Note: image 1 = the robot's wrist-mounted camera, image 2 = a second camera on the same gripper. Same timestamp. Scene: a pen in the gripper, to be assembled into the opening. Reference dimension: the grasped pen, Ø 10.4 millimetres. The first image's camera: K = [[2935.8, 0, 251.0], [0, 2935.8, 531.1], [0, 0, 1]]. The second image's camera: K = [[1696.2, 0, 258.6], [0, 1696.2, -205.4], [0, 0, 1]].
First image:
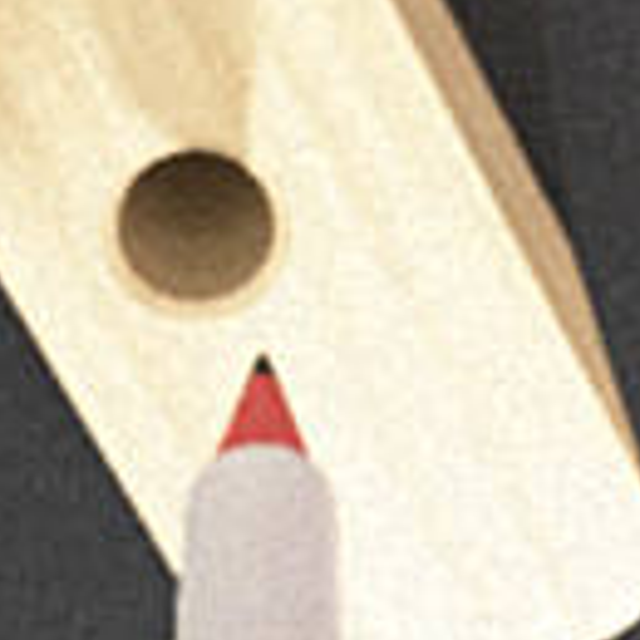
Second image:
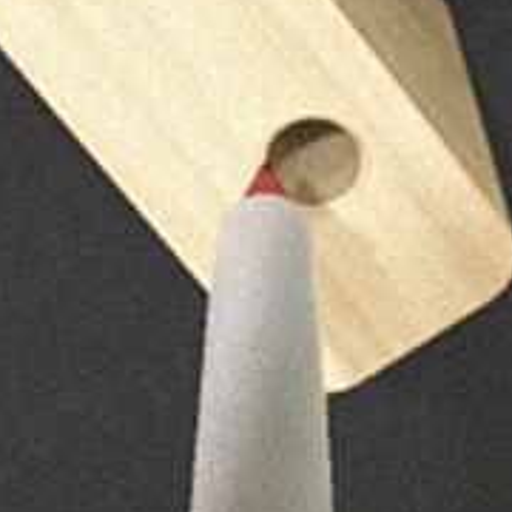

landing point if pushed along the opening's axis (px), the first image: [262, 313]
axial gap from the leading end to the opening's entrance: 10 mm
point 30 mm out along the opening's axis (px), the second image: [324, 307]
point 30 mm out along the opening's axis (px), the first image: [186, 366]
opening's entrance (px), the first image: [195, 231]
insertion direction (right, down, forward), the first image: [0.00, -0.39, 0.92]
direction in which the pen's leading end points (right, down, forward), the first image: [0.01, -0.52, 0.86]
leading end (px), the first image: [263, 358]

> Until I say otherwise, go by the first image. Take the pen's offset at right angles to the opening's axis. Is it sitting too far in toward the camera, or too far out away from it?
Too far out away from it

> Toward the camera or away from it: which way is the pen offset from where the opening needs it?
Away
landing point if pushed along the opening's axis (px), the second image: [265, 125]

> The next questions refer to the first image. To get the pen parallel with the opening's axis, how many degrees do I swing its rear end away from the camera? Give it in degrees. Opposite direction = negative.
-8

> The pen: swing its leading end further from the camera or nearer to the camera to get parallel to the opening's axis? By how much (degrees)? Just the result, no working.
further, 8°
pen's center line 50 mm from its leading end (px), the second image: [263, 374]
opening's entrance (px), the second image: [313, 167]
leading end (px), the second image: [265, 165]
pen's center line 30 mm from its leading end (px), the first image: [261, 578]
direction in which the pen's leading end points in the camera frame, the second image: [0.01, -0.14, 0.99]

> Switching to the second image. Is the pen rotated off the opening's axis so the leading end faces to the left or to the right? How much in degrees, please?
0°

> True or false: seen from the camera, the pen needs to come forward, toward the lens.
False

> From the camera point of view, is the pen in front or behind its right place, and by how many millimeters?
In front, 6 mm
